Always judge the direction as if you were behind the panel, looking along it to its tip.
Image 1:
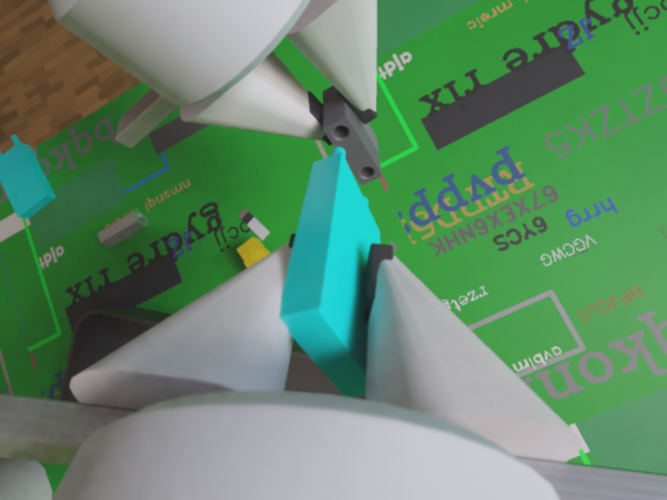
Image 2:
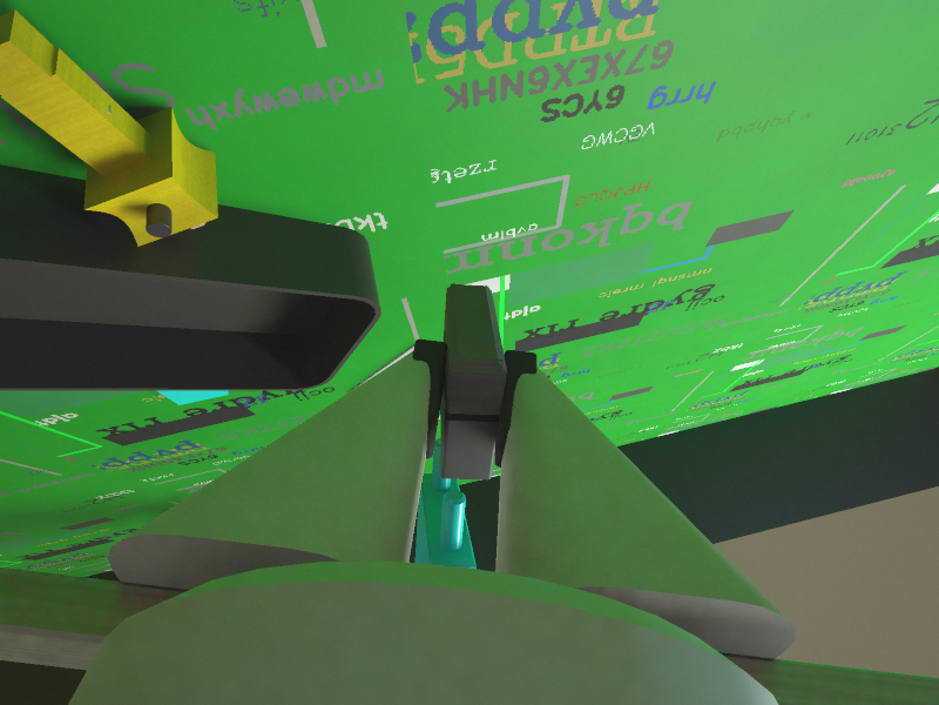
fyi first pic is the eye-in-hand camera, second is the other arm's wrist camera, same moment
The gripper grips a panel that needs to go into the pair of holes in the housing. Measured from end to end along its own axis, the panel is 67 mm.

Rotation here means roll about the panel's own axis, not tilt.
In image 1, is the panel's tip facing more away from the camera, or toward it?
Away
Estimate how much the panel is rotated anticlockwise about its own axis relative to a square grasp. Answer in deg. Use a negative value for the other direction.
30
